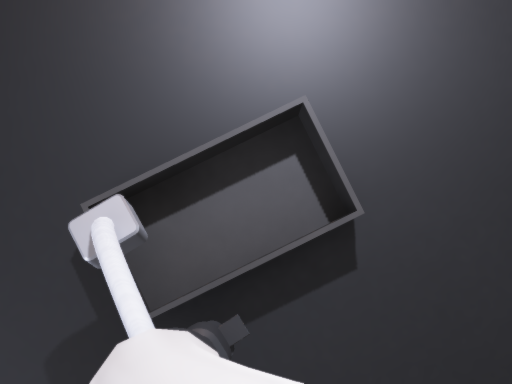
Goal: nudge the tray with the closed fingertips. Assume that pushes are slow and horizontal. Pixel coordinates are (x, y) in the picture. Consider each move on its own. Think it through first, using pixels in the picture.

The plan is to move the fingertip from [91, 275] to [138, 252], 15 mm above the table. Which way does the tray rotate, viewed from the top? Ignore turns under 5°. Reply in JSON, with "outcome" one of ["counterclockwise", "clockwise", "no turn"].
Center of mass: [224, 211]
Looking along the push, its line passes 1 mm left of the center of mass.
That leaves almost no lever to turn it.
Answer: {"outcome": "no turn"}

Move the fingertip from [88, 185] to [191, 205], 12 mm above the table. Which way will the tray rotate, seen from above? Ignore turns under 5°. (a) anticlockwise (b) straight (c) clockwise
Center of mass: [224, 211]
The line of the push goes through the center of mass.
The fingertip meets that side 53° from head-on, so it slides along it, and the force ends up right of the center of mass.
That turns it counterclockwise.
Answer: a

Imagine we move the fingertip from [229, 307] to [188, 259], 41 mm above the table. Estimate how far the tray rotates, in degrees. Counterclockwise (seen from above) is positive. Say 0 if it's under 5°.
Center of mass: [224, 211]
Looking along the push, its line passes 43 mm left of the center of mass.
Pushing on the left turns it clockwise.
Answer: -16

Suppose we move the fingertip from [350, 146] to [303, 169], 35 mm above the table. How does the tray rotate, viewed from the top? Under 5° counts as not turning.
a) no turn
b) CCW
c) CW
Center of mass: [224, 211]
Looking along the push, its line passes 1 mm right of the center of mass.
That leaves almost no lever to turn it.
Answer: a

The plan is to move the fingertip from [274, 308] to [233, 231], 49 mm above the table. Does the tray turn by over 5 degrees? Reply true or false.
Center of mass: [224, 211]
Looking along the push, its line passes 1 mm left of the center of mass.
That leaves almost no lever to turn it.
Answer: false
